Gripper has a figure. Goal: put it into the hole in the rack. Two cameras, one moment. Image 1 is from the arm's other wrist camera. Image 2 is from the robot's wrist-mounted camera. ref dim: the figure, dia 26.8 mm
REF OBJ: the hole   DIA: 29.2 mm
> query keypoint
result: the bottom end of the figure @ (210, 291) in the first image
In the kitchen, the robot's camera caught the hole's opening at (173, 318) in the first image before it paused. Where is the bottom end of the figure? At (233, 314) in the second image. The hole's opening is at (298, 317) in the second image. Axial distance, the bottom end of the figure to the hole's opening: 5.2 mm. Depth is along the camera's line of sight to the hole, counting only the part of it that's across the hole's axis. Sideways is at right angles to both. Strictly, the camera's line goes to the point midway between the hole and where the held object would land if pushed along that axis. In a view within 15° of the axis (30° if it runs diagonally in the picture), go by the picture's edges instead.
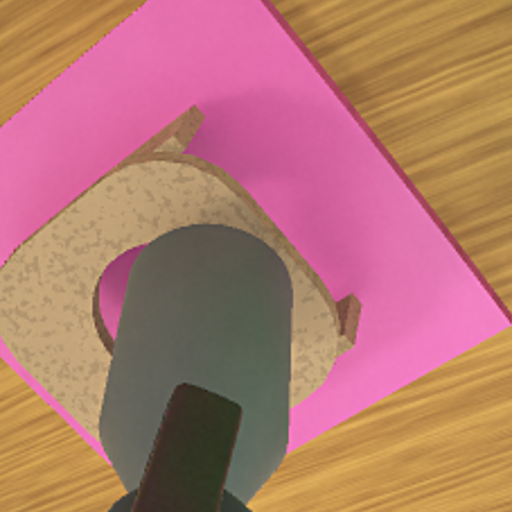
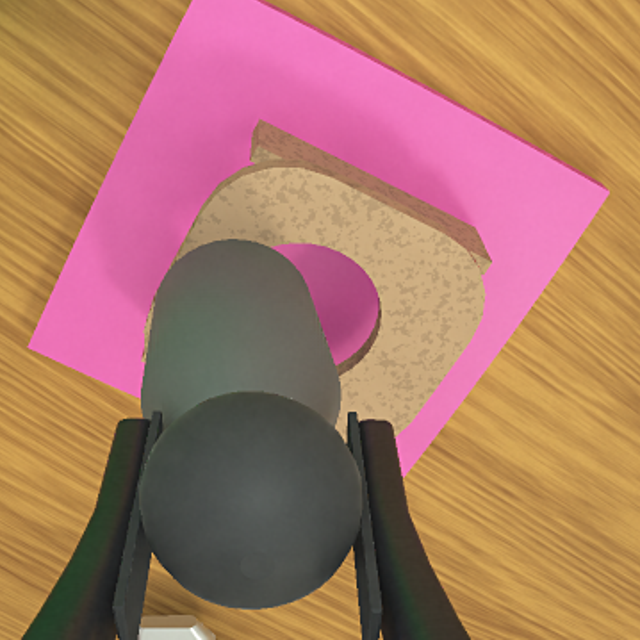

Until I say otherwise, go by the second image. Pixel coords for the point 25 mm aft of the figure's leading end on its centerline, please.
(239, 377)

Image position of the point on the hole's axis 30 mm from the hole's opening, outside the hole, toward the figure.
(302, 422)

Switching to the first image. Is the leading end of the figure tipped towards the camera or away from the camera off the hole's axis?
towards

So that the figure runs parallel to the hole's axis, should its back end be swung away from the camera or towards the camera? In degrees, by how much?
4.7° towards

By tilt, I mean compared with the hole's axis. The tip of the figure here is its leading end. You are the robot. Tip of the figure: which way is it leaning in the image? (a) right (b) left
b

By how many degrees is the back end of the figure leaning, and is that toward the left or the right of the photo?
9.6°, toward the right.

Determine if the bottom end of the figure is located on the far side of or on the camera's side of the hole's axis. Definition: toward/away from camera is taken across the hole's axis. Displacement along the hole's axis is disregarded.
camera's side

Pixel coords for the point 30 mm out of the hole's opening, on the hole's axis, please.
(128, 422)

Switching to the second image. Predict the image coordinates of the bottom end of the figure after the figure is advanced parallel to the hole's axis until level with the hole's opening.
(234, 299)

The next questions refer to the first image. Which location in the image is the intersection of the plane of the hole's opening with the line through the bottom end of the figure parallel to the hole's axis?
(216, 275)

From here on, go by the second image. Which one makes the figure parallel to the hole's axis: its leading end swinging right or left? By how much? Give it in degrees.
4.4° right

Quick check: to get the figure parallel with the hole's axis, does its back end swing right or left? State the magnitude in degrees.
4.4° left
